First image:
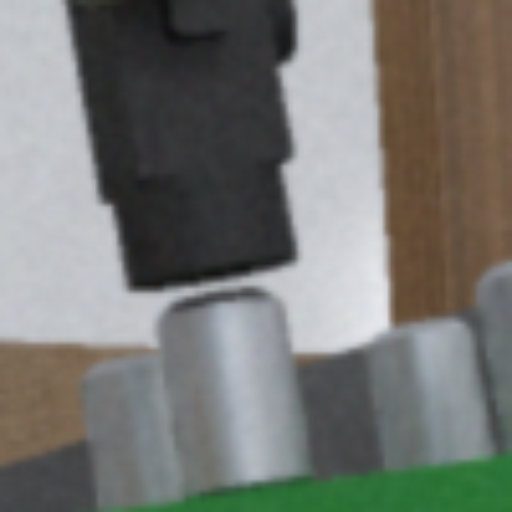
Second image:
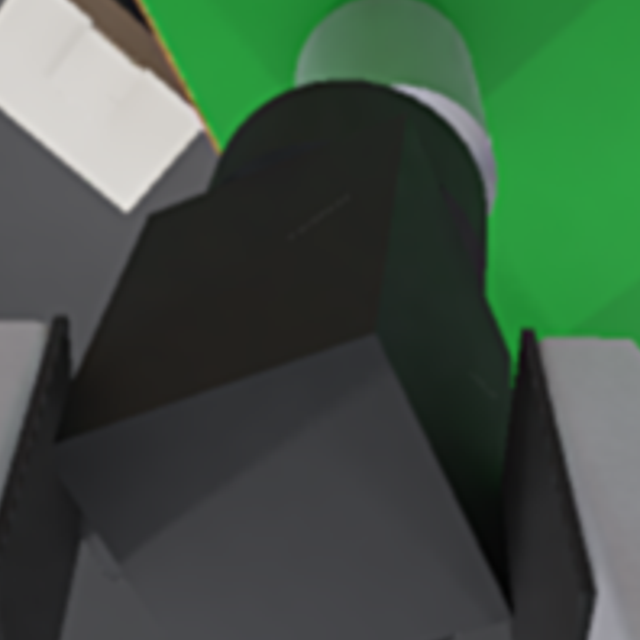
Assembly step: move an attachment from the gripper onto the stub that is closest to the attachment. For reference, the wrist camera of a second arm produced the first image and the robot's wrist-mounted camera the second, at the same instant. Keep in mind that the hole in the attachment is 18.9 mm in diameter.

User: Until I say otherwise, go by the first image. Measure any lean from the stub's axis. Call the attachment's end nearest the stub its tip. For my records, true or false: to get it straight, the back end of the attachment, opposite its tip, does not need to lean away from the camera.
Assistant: False

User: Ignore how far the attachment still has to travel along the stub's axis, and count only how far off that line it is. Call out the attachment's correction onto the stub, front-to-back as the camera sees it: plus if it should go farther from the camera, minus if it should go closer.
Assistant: +4.0 mm

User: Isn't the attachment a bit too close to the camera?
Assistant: Yes

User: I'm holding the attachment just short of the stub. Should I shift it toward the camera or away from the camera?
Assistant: I should shift it away from the camera.
